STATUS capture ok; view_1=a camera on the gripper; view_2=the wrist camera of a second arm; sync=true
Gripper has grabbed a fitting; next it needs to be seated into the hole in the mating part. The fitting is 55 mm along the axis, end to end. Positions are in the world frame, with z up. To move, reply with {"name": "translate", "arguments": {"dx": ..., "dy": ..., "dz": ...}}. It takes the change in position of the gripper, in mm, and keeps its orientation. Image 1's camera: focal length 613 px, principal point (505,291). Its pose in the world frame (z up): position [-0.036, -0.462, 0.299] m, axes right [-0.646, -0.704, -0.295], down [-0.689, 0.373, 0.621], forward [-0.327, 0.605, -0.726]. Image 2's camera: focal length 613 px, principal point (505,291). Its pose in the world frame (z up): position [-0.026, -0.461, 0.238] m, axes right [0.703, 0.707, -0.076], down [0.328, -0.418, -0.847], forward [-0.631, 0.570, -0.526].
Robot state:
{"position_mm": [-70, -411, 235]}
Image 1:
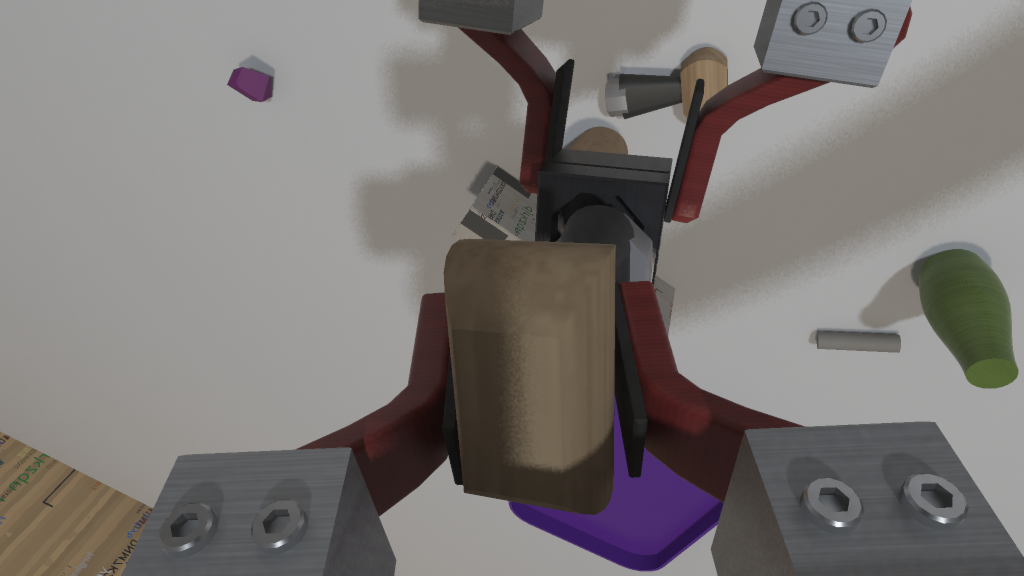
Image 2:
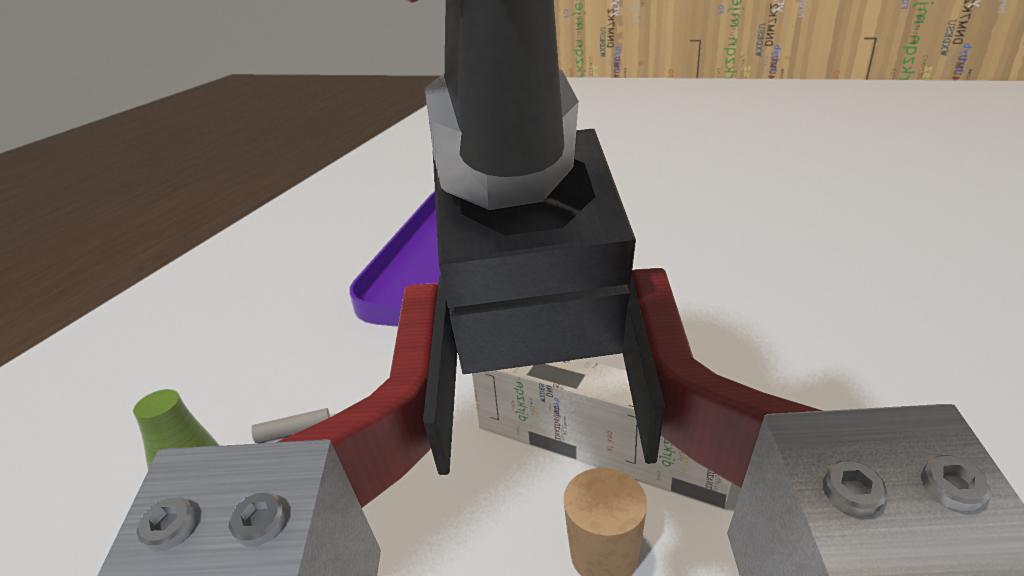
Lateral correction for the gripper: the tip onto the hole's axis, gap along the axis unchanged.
{"name": "translate", "arguments": {"dx": 3, "dy": 0, "dz": -1}}
